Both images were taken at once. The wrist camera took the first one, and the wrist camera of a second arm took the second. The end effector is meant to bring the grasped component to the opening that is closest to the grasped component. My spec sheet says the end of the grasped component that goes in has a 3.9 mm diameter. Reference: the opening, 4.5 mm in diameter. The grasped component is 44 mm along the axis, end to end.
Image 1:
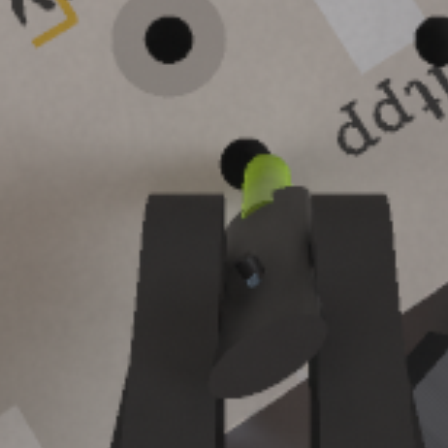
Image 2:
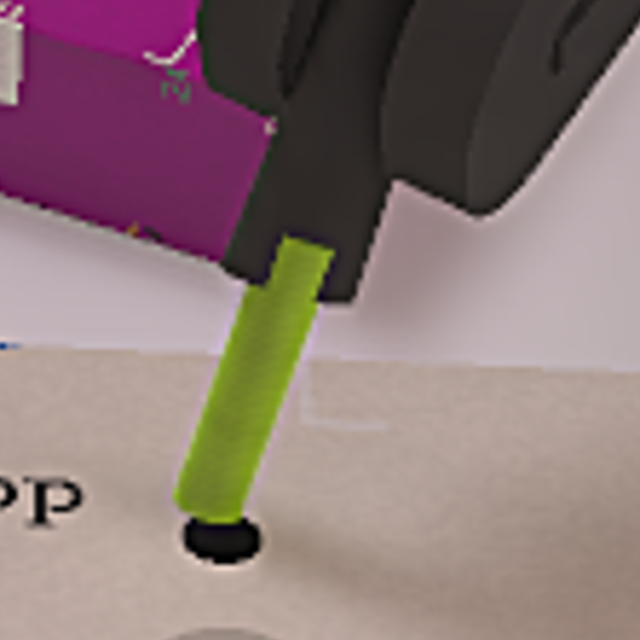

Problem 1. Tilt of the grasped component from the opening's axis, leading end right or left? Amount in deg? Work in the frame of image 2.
12° left

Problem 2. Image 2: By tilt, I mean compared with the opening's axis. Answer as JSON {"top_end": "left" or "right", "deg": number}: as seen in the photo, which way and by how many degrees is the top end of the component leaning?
{"top_end": "right", "deg": 12}

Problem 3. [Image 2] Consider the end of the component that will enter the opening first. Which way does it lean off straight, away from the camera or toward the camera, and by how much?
Toward the camera, 12°

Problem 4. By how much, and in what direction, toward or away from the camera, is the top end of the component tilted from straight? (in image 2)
12° away from the camera

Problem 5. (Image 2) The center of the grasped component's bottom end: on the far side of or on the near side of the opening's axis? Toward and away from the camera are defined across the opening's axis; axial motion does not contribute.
Far side

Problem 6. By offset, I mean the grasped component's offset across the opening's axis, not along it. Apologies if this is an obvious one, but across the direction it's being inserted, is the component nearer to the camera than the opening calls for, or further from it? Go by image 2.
further
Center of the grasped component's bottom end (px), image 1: [267, 176]
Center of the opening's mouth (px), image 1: [246, 164]
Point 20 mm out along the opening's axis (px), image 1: [271, 147]
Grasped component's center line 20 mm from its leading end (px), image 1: [267, 240]
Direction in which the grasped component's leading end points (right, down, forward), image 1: [0.00, -0.06, 1.00]
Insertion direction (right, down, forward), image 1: [-0.10, 0.21, 0.97]
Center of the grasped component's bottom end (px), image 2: [206, 506]
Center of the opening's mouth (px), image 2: [222, 537]
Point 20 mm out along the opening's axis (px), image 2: [262, 217]
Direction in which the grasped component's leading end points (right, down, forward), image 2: [-0.26, 0.79, 0.55]
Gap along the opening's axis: 0.7 mm
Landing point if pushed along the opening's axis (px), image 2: [204, 516]
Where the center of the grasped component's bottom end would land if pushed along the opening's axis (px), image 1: [266, 177]

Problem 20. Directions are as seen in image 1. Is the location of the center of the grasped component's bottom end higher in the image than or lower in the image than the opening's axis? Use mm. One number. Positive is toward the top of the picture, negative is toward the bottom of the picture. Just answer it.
-1.1

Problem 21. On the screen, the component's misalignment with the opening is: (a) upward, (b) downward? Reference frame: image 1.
(b) downward

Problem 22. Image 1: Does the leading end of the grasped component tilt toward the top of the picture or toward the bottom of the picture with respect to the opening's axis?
Up
